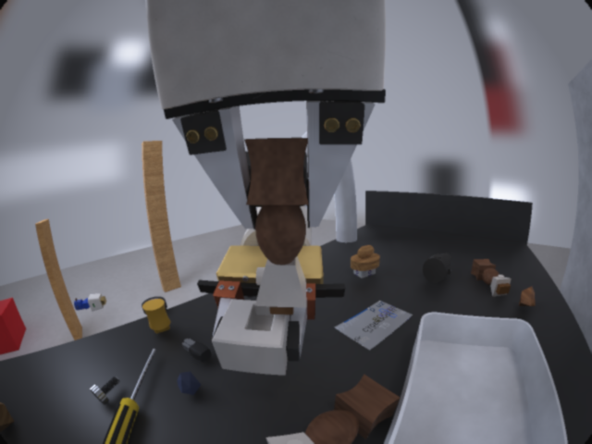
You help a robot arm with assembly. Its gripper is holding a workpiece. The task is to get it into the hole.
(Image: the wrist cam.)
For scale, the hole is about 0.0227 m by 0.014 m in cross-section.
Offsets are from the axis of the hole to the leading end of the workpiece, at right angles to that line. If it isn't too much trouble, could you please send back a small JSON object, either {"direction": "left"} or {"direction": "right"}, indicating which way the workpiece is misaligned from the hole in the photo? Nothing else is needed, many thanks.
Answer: {"direction": "right"}
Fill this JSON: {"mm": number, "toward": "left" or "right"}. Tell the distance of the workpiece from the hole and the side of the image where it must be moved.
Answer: {"mm": 13.7, "toward": "left"}
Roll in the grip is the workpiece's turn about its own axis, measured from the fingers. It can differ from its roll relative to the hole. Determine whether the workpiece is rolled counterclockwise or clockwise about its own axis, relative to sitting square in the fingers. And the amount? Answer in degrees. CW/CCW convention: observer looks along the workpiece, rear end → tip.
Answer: 0°
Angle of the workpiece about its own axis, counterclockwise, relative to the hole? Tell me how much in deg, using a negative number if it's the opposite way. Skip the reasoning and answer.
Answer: +2
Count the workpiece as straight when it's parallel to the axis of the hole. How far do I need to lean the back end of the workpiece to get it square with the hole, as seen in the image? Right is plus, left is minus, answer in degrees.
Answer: -2°
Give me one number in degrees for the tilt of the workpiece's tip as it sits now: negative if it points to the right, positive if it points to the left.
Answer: +2°
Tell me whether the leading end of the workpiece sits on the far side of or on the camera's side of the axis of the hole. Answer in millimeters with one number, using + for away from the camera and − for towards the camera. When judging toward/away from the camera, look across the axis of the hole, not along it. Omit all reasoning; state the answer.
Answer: +7.3
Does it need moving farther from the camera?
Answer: No.
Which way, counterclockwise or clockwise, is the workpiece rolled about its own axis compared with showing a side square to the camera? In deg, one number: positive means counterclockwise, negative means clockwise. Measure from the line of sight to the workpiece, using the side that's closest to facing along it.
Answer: -5
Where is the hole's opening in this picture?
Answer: (261,316)
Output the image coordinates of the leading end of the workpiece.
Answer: (283,303)
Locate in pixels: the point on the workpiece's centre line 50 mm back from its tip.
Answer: (280,226)
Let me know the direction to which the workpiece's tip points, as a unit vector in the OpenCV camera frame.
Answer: [0.00, 0.96, 0.28]
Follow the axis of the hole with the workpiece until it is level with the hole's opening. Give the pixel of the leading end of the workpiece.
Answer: (283,306)
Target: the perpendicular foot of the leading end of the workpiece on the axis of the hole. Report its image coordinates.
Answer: (261,313)
